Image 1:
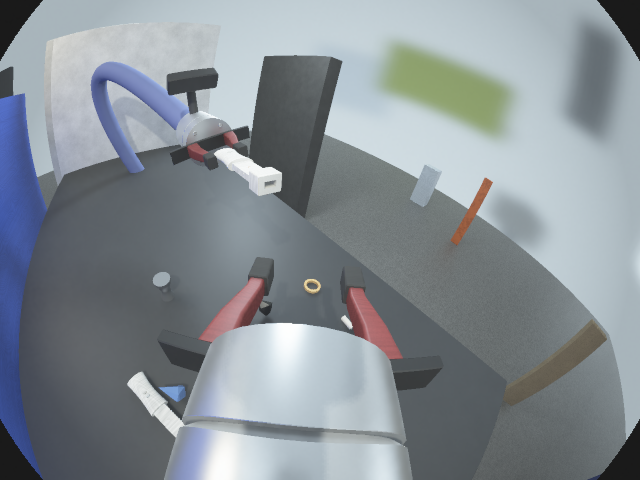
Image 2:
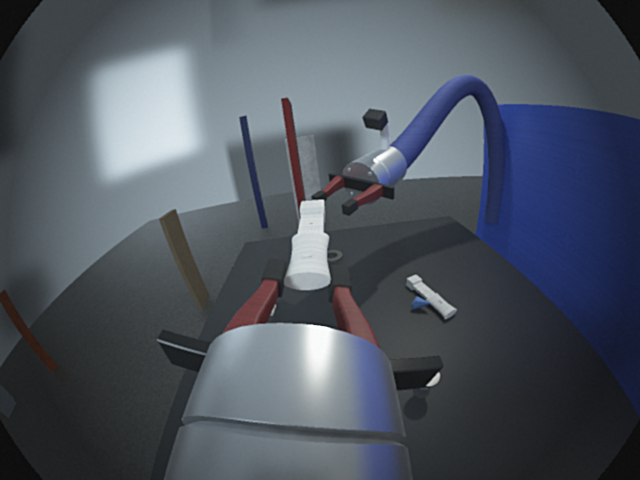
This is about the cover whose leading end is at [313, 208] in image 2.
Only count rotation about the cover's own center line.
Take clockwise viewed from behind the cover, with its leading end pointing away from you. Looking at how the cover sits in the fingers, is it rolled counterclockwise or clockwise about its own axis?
counterclockwise
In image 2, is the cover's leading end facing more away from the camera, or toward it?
away
